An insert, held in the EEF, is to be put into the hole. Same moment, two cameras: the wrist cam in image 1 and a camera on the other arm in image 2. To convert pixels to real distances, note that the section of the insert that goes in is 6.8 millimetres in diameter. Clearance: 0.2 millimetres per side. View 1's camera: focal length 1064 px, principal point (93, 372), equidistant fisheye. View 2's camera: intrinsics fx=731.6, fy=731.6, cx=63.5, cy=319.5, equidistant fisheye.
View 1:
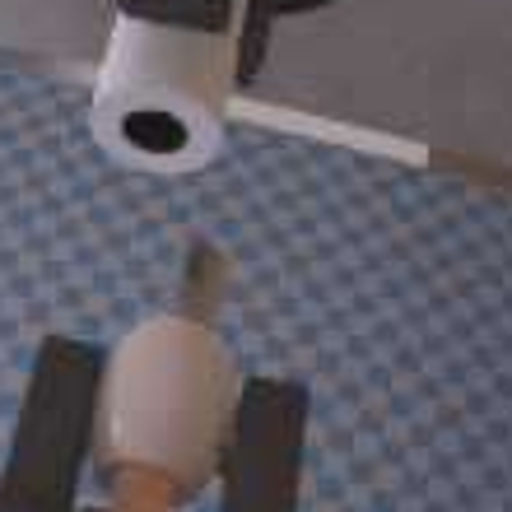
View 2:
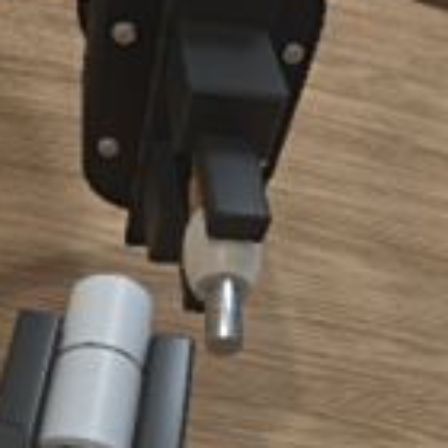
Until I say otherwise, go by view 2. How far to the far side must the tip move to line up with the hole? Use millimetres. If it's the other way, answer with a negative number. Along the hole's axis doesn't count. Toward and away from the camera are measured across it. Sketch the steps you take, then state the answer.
View 2: tip at (224, 346), hole at (111, 302)
View 1: tip at (202, 259), hole at (154, 131)
Let g be the gap along the axis, d the offset away from view 2's camera, and s the offset to the right in view 2
s ≈ 20.1 mm
In view 2 it looks -4.0 mm out along the axis: 0.78 g - 0.62 d + 0.07 s = -4.0
In view 1 it looks 9.0 mm across the axis (right is positive): 1.0 d - 0.03 s = 9.0
Solving: g = 0.7 mm, d = 9.6 mm
=> -9.6
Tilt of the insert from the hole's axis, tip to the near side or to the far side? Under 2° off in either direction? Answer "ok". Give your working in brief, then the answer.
Tip at (224, 346)
20 mm back along its center line: (222, 258)
If it were straight, that would be at (229, 263)
The difference has a component of 4.0 px to the near side
At about 3.52 px/mm, that's 4.0 / 3.52 = 1.1 mm
Its tail end leans asin(1.1 / 20) = 3° that way, so its tip points to the far side
=> far side
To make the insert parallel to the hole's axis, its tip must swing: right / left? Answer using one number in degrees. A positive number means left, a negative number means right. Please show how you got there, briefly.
Tip at (224, 346)
20 mm back along its center line: (222, 258)
If it were straight, that would be at (229, 263)
The difference has a component of 7.9 px left
At about 5.13 px/mm, that's 7.9 / 5.13 = 1.5 mm
Its tail end leans asin(1.5 / 20) = 4° that way, so its tip points right
=> 4
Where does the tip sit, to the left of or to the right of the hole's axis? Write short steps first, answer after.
Tip at (224, 346), hole at (111, 302)
Gap along the axis ≈ 0.8 mm
Pushed straight in, it lands at (223, 350)
Its miss has a component of 117.3 px right
Scale that way ≈ 5.82 px/mm
Offset = 117.3 / 5.82 = 20.2 mm
=> right
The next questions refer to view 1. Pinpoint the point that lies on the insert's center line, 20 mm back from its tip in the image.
(166, 401)
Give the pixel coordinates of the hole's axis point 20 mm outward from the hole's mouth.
(116, 295)
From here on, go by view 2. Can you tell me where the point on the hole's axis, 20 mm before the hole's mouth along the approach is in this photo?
(127, 219)
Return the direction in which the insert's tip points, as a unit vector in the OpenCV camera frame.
[-0.11, 0.83, -0.55]
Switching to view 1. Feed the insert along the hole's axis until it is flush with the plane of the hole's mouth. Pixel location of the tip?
(203, 254)
